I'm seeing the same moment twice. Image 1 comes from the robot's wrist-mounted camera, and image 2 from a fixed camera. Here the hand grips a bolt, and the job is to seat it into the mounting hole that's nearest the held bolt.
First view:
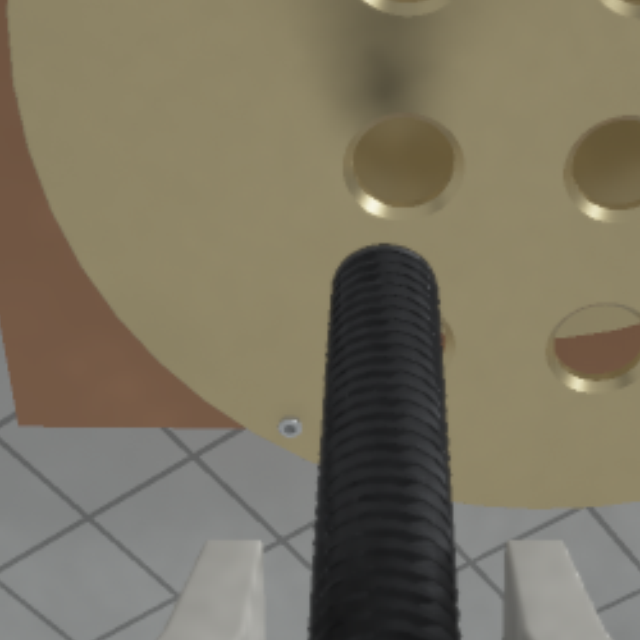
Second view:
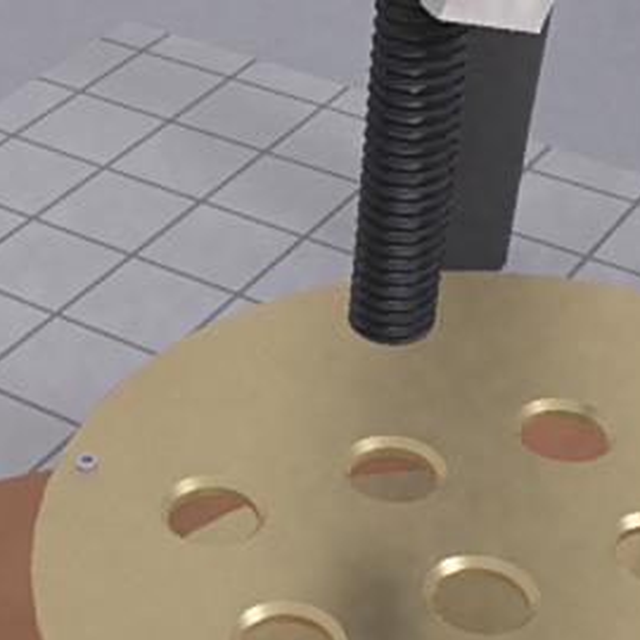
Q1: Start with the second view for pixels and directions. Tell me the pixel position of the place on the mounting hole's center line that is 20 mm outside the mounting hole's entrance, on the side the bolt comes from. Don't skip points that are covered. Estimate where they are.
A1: (401, 401)
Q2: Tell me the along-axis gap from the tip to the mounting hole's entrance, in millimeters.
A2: 40.3 mm
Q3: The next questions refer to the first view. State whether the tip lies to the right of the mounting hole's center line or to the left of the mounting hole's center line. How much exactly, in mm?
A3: Left, 4.1 mm
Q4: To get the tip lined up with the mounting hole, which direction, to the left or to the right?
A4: Right
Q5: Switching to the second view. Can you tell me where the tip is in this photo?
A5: (390, 322)
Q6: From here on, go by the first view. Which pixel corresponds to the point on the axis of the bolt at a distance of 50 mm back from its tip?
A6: (384, 472)
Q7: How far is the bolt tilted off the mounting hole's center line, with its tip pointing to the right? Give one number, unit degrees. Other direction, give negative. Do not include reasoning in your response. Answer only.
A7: 0
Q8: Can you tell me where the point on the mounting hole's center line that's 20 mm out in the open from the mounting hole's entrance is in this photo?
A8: (405, 216)
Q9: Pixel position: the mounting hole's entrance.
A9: (403, 168)
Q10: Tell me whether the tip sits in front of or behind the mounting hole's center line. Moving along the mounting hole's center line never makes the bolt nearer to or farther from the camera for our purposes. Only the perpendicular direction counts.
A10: Behind
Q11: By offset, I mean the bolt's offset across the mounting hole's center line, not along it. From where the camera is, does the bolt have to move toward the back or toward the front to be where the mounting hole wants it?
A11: front
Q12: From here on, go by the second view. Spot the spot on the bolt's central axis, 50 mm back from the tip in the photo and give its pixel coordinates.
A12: (412, 118)
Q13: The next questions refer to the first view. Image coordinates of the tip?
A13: (384, 286)
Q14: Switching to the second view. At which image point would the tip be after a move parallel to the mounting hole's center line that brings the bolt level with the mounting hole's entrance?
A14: (375, 461)
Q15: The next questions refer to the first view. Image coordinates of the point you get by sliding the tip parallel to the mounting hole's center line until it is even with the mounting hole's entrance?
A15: (384, 180)
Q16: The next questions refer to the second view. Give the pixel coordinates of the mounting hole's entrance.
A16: (393, 468)
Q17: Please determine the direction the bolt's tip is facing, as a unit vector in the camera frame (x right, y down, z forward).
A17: [0.01, 0.73, 0.68]
